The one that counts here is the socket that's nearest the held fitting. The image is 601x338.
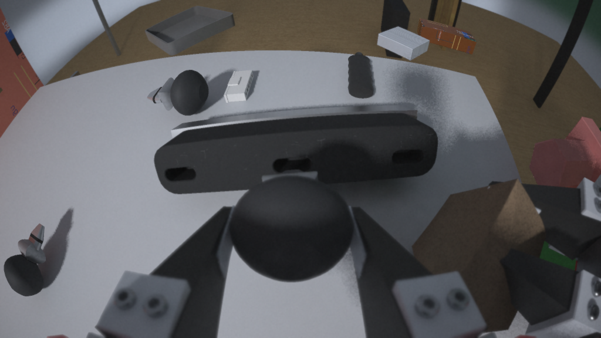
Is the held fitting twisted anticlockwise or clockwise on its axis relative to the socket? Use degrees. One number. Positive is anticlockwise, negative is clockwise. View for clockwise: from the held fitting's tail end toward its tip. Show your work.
Across its tip, its midline runs from (283, 173) to (300, 172)
Matched to the socket, that would run from (283, 173) to (300, 172)
So it's rolled about 0°
Answer: 0

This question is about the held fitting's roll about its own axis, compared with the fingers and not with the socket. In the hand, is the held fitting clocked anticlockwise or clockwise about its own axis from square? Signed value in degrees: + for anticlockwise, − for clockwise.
5
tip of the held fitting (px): (292, 173)
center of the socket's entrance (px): (292, 165)
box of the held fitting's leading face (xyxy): [283, 169, 301, 176]
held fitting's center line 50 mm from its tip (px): (291, 234)
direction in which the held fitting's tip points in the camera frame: [-0.01, -0.42, 0.91]
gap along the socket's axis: 7.6 mm
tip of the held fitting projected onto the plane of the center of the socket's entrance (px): (292, 167)
